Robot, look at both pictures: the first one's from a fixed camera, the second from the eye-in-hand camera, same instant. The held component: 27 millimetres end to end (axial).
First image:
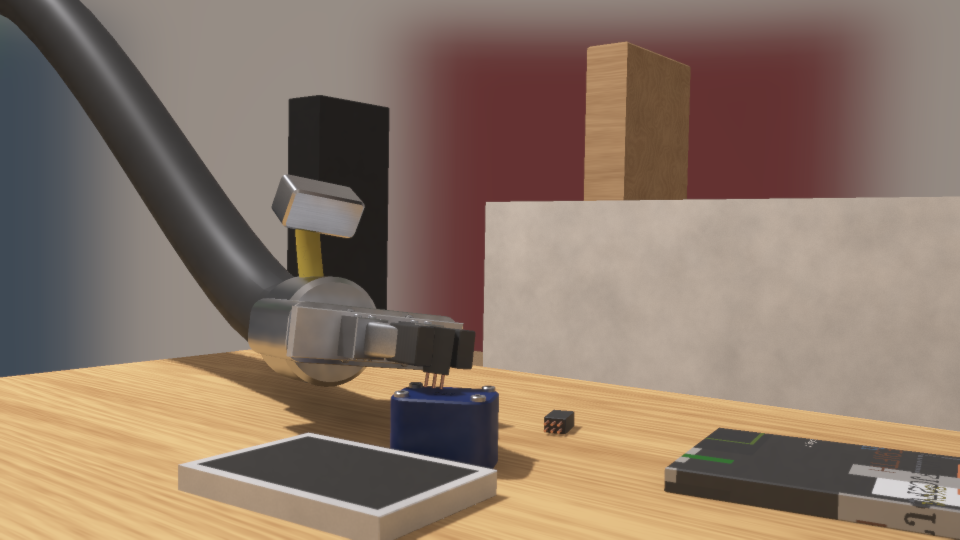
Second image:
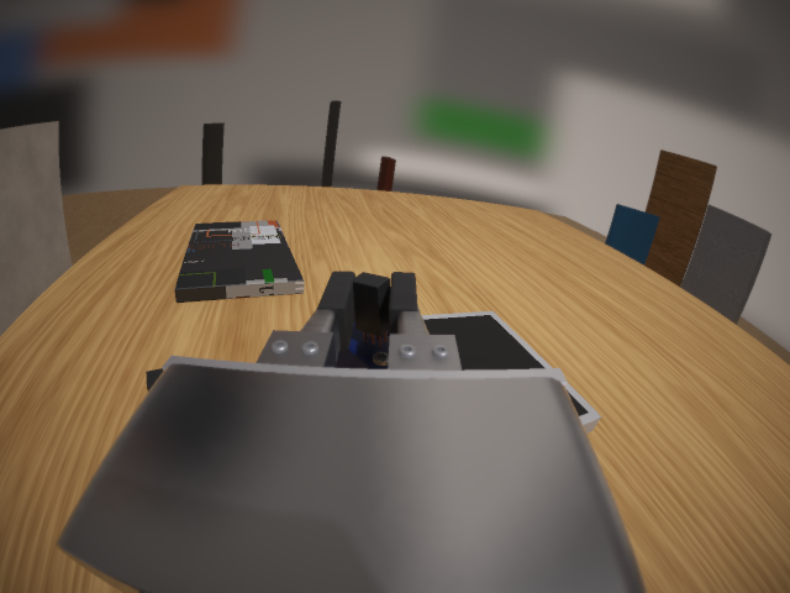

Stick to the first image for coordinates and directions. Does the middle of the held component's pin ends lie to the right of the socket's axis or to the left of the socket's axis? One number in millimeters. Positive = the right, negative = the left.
-4.7
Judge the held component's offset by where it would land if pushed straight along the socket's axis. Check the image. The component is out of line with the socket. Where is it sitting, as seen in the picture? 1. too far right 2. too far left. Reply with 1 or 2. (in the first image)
2
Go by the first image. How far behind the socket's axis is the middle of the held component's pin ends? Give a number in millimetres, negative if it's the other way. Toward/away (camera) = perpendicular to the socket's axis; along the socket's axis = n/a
8.4
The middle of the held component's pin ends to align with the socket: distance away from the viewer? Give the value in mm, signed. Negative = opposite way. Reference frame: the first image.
-8.4
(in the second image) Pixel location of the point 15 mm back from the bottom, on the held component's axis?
(372, 308)
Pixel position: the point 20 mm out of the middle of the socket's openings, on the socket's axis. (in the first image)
(444, 348)
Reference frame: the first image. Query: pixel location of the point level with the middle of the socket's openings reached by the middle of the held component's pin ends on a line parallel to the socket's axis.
(433, 390)
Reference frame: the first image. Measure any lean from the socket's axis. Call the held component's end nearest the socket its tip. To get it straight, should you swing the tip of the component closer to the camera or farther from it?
farther
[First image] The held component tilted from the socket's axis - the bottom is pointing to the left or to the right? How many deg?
7 deg left
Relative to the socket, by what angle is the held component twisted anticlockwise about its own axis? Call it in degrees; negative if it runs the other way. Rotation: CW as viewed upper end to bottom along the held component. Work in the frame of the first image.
17
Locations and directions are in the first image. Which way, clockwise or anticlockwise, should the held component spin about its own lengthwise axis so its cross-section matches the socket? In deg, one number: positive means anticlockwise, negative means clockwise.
-17
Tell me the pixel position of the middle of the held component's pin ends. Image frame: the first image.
(433, 387)
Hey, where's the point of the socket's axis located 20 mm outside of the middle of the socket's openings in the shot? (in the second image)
(384, 287)
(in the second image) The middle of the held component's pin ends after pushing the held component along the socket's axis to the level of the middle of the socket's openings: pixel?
(375, 343)
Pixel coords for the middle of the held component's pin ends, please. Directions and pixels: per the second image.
(375, 341)
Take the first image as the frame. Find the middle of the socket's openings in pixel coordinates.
(443, 393)
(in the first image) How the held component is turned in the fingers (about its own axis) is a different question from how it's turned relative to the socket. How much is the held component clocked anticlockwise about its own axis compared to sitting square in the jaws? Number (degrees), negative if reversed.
-29
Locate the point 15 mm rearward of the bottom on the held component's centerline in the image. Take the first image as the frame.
(438, 354)
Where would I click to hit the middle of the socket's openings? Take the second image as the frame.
(378, 330)
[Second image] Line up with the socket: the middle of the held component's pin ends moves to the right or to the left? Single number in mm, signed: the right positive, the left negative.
0.4
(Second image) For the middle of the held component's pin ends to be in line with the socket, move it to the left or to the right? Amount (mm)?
0.4 mm right
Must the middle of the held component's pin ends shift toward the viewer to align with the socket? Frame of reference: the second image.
no
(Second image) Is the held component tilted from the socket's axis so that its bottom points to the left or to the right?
right
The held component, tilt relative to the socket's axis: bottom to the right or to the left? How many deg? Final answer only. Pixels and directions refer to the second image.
11 deg right
